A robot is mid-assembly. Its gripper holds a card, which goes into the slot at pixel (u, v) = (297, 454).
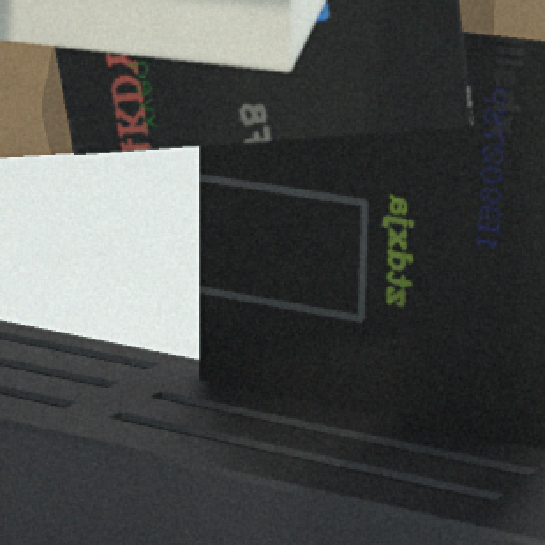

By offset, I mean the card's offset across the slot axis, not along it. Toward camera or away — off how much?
2.3 mm toward the camera.

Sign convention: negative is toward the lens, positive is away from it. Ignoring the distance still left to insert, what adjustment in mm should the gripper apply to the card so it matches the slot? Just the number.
2.3

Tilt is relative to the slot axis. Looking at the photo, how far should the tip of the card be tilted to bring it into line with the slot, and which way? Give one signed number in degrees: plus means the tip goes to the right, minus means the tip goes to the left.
-9°

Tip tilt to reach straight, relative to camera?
5° away from the camera.

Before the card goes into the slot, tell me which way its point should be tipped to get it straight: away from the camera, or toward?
Away

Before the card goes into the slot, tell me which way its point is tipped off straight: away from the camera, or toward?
Toward

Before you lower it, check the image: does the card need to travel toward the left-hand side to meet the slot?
No
